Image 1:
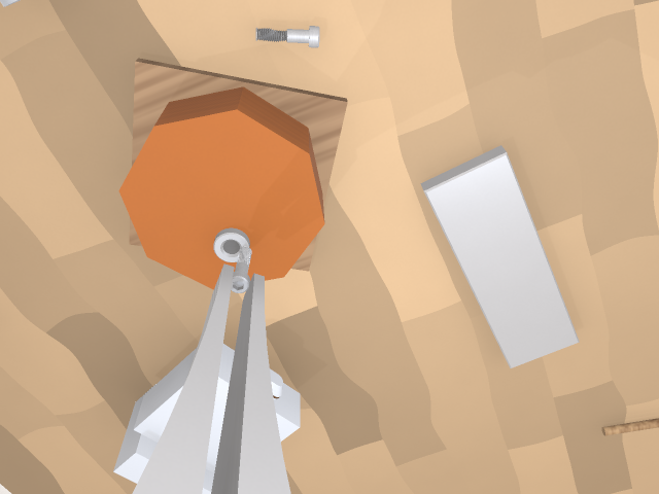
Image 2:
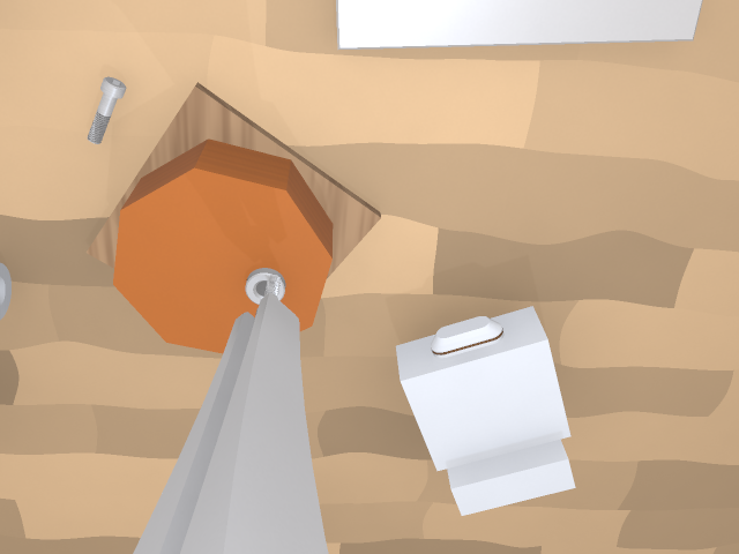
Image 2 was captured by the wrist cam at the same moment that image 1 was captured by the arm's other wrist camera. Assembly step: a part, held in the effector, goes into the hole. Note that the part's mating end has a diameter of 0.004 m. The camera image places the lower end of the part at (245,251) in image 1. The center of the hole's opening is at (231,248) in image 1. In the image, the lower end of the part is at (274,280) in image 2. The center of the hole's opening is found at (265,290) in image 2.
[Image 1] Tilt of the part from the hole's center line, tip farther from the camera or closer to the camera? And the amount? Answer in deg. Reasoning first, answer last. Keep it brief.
If it were straight, the part would be seen about 33° from end-on
It's seen about 32° from end-on
Its back end leans 33 - 32 = 1° closer to the camera, so its tip points farther from the camera
=> 1 deg farther
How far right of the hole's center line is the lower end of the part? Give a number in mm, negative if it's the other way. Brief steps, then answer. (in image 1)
Tip at (245,251), hole at (231,248)
Gap along the axis ≈ 0.2 mm
Pushed straight in, it lands at (245,251)
Its miss has a component of 14.8 px right
Scale that way ≈ 3.18 px/mm
Offset = 14.8 / 3.18 = 4.7 mm
=> 4.7
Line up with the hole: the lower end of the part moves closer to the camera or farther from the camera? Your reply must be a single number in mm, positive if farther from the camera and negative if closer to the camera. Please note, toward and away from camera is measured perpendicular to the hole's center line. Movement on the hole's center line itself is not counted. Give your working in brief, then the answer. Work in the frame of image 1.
Image 1: tip at (245,251), hole at (231,248)
Image 2: tip at (274,280), hole at (265,290)
Let g be the gap along the axis, d the offset away from image 1's camera, and s the offset to the right in image 1
s ≈ 4.7 mm
In image 1 it looks 0.1 mm out along the axis: 0.54 g + 0.84 d - 0.02 s = 0.1
In image 2 it looks 2.2 mm across the axis (right is positive): 0.89 d + 0.45 s = 2.2
Solving: g = 0.2 mm, d = 0.1 mm
=> -0.1
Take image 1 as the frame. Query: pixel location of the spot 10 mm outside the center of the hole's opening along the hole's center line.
(227,265)
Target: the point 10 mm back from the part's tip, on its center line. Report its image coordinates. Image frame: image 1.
(242,268)
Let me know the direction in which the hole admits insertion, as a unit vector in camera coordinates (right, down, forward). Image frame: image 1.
[-0.04, -0.53, 0.85]
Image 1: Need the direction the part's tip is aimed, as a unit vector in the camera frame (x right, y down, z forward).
[0.00, -0.52, 0.85]
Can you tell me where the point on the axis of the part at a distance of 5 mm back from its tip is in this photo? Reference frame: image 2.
(272,290)
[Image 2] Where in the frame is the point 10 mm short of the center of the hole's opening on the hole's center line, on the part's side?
(261,310)
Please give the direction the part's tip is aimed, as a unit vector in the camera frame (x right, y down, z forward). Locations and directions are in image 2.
[-0.01, -0.55, 0.83]
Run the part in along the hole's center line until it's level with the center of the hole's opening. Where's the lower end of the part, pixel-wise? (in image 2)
(274,279)
